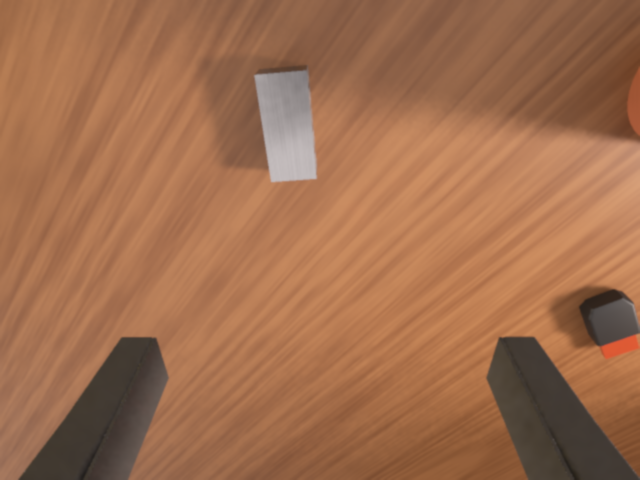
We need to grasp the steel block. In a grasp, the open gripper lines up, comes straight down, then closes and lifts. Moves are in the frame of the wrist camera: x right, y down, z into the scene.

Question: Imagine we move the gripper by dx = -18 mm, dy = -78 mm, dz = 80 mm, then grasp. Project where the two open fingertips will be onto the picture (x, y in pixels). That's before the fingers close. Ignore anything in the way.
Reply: (192, 138) and (379, 137)

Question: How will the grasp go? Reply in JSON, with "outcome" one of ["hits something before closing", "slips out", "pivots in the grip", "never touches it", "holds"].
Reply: {"outcome": "never touches it"}

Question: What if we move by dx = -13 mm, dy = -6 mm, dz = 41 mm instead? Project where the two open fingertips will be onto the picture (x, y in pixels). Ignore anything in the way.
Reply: (172, 307) and (408, 306)
